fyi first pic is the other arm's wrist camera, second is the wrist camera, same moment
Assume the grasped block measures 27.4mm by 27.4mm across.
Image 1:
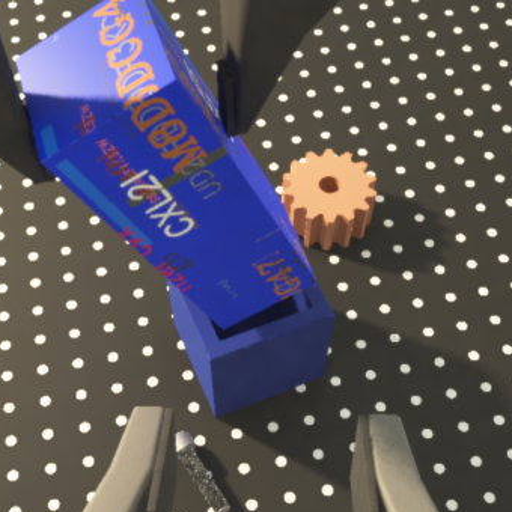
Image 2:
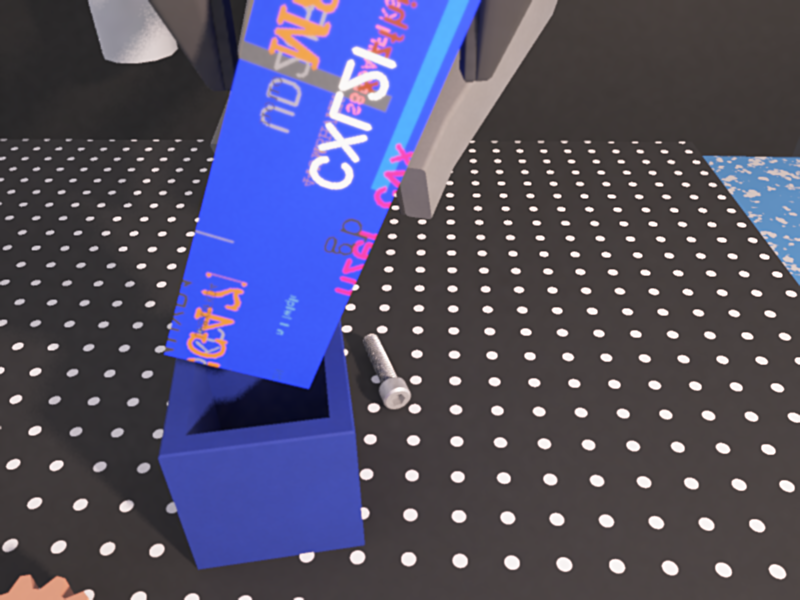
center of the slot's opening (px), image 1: [247, 284]
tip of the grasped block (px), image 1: [253, 265]
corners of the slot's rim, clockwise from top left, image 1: [183, 263], [272, 232], [313, 306], [219, 341]
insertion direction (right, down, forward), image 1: [0.02, 0.47, 0.88]
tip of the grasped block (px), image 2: [247, 326]
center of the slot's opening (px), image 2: [259, 377]
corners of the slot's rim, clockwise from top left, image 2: [198, 342], [321, 329], [329, 417], [185, 435]
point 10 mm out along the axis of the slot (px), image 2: [252, 341]
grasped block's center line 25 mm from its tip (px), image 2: [281, 227]
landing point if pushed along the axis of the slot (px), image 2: [256, 370]
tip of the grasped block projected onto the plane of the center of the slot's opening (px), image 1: [253, 290]
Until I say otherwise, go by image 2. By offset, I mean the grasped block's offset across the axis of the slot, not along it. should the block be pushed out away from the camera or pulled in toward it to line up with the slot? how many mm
pulled in toward the camera, 2.6 mm
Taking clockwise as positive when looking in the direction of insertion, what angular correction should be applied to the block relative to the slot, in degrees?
-5°
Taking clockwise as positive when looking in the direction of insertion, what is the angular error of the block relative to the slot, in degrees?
5°
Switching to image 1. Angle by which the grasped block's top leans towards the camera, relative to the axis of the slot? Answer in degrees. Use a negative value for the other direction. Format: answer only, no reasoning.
7
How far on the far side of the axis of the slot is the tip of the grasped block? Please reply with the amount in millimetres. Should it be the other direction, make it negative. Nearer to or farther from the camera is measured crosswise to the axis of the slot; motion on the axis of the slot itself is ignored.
-2.0
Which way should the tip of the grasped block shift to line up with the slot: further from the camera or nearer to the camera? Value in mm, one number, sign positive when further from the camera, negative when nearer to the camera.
2.0
